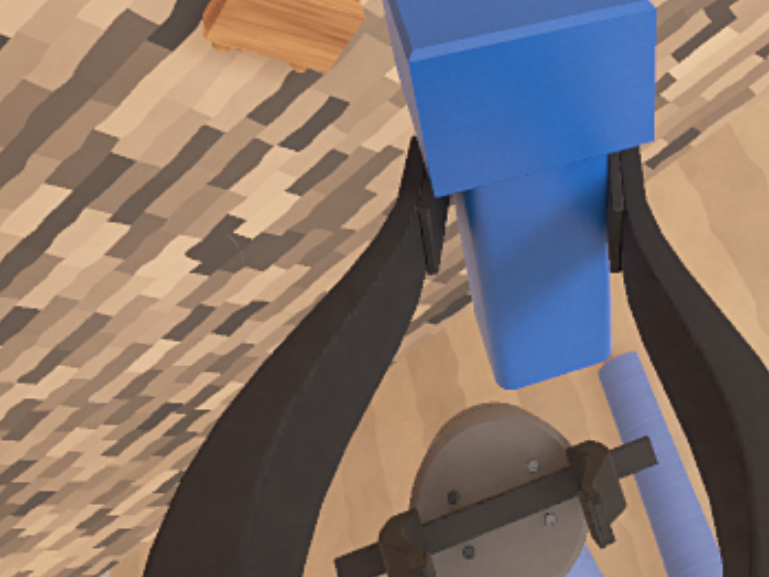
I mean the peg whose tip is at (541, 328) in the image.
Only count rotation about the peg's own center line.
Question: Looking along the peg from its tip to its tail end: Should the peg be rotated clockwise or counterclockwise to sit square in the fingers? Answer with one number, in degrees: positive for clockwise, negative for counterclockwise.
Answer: -18
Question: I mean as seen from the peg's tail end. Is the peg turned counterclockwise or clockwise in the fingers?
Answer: counterclockwise
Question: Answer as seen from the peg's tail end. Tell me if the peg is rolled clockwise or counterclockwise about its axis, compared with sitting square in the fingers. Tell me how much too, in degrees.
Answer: 18° counterclockwise
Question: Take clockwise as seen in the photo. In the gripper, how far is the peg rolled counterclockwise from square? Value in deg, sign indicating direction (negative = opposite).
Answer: 18
